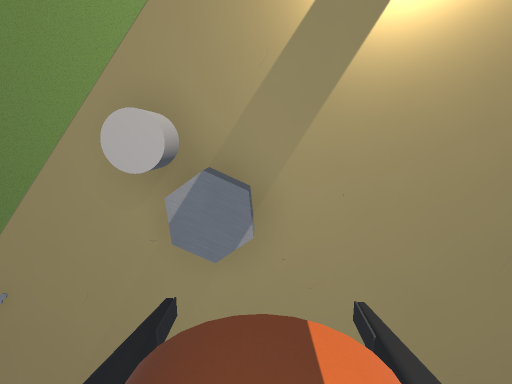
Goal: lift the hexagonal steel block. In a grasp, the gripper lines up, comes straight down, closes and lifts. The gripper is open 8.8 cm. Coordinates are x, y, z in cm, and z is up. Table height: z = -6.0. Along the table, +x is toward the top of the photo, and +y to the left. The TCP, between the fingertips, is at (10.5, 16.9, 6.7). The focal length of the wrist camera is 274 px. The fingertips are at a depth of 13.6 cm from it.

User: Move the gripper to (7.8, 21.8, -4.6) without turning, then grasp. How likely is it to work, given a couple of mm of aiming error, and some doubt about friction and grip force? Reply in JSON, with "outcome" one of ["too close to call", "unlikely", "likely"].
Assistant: {"outcome": "unlikely"}

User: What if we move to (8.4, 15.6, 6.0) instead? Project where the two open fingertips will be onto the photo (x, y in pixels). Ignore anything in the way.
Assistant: (206, 334) and (371, 338)

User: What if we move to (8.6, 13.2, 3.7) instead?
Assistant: (252, 307) and (397, 311)

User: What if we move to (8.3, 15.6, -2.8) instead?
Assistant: (228, 264) and (332, 265)
